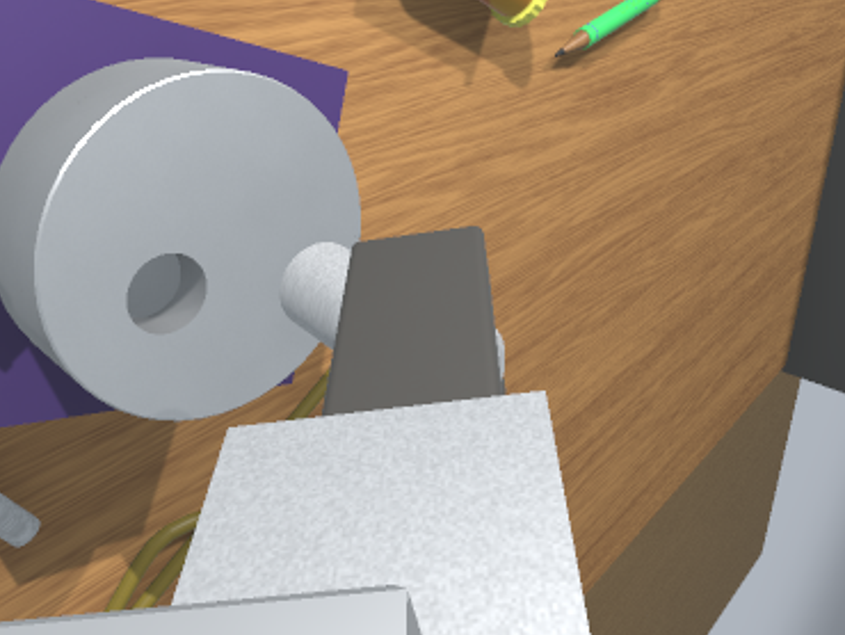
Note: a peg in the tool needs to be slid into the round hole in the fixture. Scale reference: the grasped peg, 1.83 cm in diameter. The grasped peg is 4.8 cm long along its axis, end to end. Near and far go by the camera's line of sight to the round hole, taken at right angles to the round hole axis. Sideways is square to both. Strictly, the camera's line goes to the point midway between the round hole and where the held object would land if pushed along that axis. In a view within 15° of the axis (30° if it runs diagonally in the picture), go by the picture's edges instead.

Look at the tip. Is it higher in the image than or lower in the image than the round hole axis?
Higher
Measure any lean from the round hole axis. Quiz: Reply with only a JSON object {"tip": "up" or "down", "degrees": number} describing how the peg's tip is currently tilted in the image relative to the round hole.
{"tip": "up", "degrees": 5.0}
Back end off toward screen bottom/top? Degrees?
Toward screen bottom, 5.0°
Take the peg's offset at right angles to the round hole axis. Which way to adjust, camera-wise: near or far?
Near.
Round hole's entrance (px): [168, 294]
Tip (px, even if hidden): [314, 281]
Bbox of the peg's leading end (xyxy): [283, 248, 342, 313]
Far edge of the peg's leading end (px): [336, 295]
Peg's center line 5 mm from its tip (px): [327, 289]
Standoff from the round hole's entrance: 29 mm
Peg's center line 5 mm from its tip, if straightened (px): [329, 288]
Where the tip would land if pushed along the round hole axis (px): [235, 245]
